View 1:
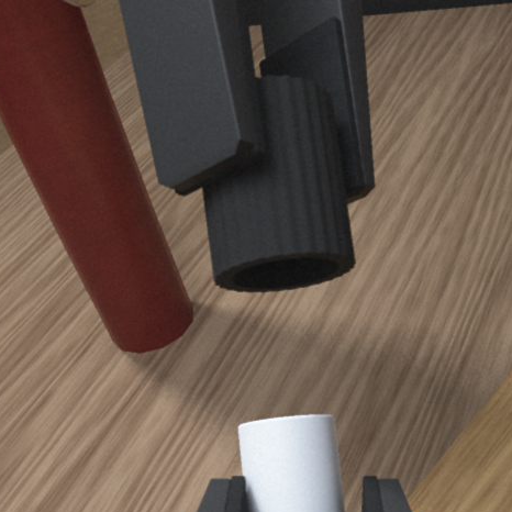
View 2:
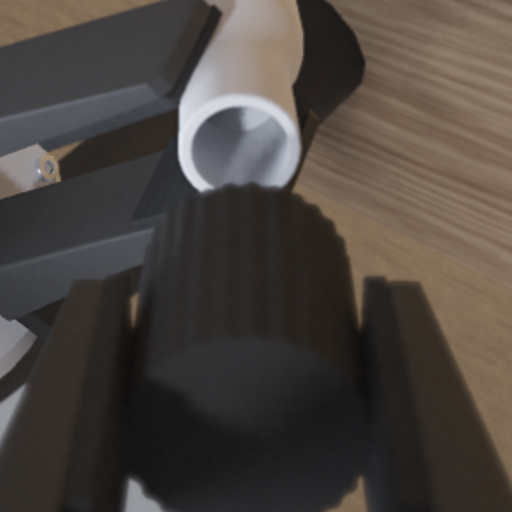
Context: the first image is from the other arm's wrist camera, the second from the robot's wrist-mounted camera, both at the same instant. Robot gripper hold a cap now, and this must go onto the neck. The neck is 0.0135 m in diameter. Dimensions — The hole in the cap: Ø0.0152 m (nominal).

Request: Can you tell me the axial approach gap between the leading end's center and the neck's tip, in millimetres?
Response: 20.3 mm

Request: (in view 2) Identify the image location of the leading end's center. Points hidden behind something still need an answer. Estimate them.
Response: (246, 273)

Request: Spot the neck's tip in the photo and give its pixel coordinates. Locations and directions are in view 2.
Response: (240, 150)

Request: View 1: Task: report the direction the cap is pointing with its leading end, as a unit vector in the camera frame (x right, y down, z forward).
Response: [0.13, 0.99, -0.08]

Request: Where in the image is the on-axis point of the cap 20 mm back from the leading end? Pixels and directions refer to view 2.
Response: (246, 410)

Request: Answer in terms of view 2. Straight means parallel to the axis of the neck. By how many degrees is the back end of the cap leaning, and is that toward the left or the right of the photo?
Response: 2.2°, toward the left.

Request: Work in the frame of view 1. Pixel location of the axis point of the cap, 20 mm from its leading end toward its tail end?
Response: (266, 137)

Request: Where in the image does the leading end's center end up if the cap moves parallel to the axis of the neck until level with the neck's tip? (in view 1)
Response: (300, 418)

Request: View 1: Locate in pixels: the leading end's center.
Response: (285, 274)

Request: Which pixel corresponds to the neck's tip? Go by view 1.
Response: (286, 420)

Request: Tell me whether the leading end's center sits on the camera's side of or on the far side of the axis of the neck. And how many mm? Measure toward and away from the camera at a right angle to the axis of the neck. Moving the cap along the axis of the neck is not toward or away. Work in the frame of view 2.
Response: Far side, 2.7 mm

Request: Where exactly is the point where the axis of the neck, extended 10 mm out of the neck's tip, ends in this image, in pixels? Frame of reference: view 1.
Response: (278, 350)

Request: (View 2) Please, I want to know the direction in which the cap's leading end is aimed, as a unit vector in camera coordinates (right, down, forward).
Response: [0.02, -0.46, 0.89]

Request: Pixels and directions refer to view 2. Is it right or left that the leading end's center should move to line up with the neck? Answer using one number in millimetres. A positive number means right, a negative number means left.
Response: 0.2

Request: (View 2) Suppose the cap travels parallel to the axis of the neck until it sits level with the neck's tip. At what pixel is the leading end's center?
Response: (239, 172)

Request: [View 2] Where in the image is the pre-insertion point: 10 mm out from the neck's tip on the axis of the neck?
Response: (243, 195)

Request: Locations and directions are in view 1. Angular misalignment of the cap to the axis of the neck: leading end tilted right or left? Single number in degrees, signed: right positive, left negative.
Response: 1.5

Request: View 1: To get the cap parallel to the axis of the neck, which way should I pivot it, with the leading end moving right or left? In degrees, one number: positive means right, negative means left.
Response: -1.5

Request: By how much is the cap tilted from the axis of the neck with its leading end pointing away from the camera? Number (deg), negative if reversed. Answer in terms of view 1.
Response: 1.6

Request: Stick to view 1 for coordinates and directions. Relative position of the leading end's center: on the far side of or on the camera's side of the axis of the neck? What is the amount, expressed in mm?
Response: Camera's side, 1.8 mm

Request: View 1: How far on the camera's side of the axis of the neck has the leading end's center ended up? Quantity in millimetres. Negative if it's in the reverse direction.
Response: 1.8
